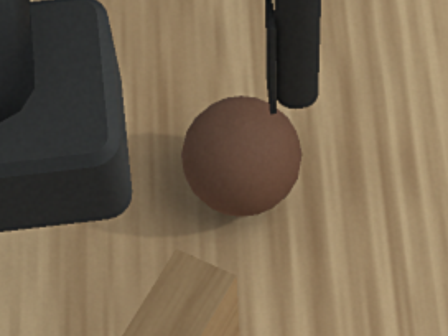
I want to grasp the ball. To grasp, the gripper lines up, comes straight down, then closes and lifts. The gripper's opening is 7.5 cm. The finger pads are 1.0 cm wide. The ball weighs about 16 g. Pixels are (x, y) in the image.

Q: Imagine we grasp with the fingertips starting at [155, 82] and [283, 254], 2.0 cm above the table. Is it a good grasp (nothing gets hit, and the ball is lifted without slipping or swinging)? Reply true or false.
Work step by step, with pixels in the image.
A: Way in: clear.
The fingers overlap it by 1.7 cm from their tips.
Width at the pads: 3.5 cm
Once gripped, the pads press on it about 15° from head-on.
Weight: about 16 g
Center of mass: [241, 156], 0.9 cm horizontally from the middle of where it's gripped
The pads can hold that.
Answer: true
